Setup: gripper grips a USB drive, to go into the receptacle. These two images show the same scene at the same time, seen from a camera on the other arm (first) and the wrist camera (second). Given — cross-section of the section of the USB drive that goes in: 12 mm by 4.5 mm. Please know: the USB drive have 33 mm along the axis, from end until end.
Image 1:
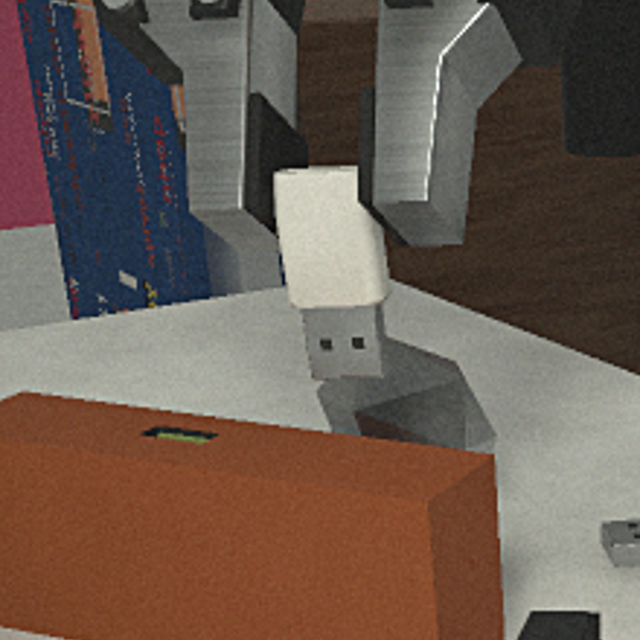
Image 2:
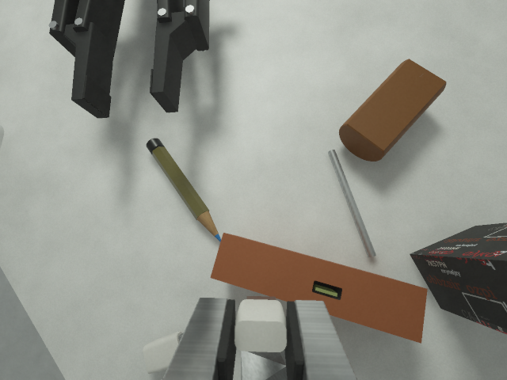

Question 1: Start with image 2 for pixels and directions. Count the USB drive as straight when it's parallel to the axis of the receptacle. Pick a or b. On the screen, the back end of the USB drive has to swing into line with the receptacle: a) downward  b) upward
b
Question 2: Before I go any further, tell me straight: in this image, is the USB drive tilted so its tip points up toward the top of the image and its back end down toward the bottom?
Yes
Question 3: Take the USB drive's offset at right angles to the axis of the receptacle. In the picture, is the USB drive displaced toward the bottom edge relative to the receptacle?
Yes
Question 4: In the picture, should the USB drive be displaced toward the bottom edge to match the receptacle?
No
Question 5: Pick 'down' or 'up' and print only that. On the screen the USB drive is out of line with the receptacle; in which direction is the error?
down
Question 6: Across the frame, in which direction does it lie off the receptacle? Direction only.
left
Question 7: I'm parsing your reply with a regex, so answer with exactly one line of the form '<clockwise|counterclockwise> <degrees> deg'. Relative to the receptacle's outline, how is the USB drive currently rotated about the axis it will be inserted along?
counterclockwise 14 deg
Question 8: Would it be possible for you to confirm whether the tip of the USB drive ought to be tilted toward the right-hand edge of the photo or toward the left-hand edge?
It ought to be tilted toward the right-hand edge.
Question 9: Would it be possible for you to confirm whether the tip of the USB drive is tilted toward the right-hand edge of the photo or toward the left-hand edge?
It is tilted toward the left-hand edge.
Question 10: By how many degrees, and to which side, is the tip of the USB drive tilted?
4° to the left
